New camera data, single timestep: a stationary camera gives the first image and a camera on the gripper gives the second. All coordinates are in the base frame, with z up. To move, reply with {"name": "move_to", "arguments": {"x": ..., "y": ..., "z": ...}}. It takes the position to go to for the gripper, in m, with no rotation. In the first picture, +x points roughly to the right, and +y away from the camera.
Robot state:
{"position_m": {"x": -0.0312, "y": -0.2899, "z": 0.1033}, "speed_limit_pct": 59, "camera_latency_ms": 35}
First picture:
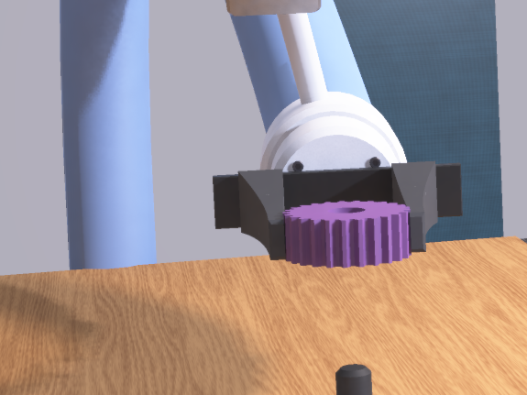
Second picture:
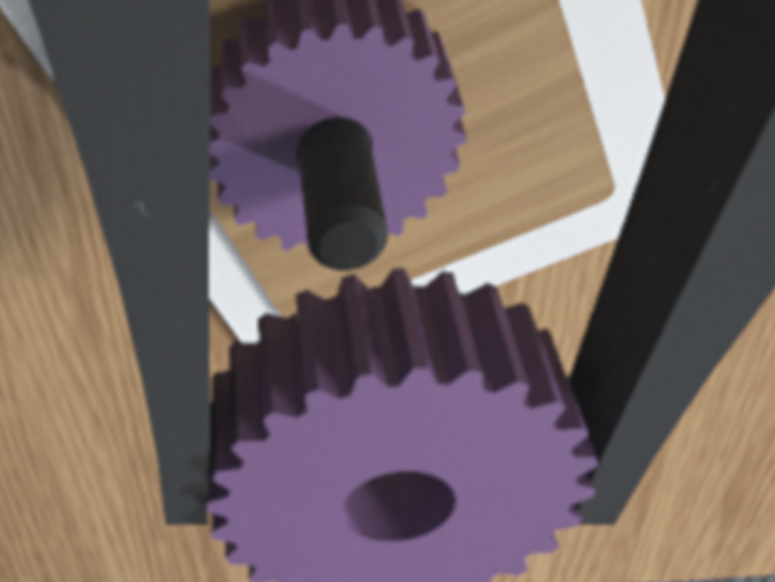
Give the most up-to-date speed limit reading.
59%

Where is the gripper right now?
{"x": -0.0312, "y": -0.2899, "z": 0.1033}
